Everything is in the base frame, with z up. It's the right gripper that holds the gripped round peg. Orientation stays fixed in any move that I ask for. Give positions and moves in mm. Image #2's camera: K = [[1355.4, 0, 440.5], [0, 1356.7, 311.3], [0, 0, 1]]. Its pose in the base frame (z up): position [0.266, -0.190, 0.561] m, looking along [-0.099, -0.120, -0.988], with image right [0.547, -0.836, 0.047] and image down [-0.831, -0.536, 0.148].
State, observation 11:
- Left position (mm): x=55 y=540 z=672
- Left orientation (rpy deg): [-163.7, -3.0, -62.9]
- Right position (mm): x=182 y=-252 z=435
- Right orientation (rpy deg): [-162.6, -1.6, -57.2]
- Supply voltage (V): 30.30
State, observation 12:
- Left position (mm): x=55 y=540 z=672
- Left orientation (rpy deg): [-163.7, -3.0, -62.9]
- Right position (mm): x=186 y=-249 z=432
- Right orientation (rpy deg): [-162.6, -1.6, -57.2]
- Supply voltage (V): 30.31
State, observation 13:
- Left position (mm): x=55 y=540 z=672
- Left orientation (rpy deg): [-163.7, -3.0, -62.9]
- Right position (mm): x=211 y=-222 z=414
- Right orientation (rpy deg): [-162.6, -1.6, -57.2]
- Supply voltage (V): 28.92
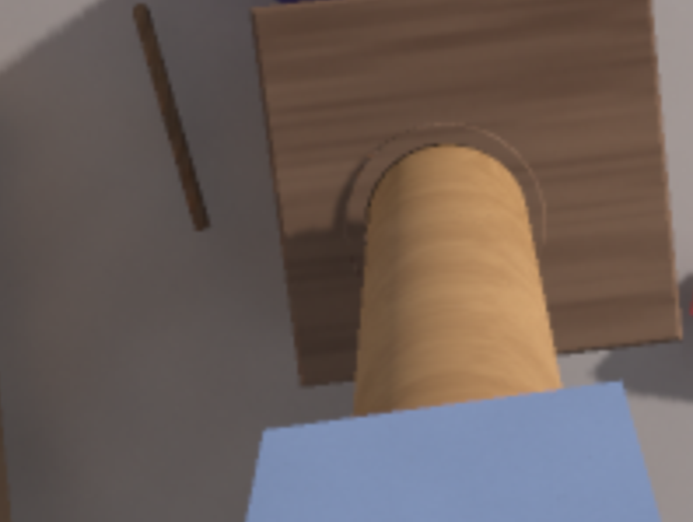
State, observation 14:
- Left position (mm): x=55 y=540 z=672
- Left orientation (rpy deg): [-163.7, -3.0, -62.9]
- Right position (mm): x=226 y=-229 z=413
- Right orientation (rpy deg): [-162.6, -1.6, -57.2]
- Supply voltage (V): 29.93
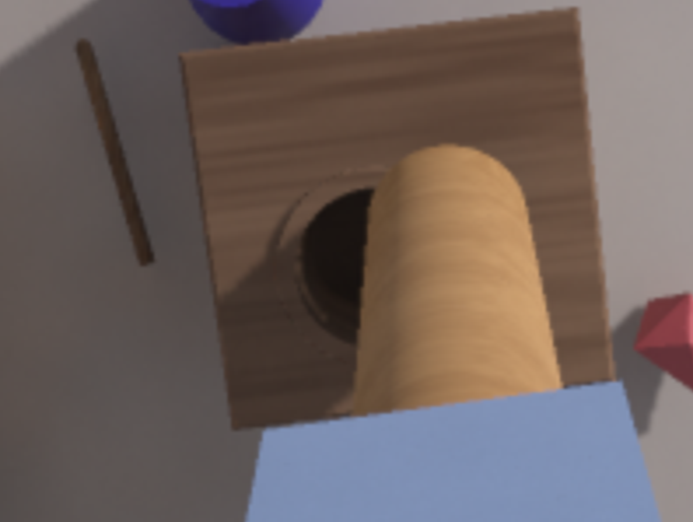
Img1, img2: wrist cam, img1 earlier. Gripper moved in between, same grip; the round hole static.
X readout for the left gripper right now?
55 mm

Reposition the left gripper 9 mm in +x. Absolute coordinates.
x=64 y=540 z=672
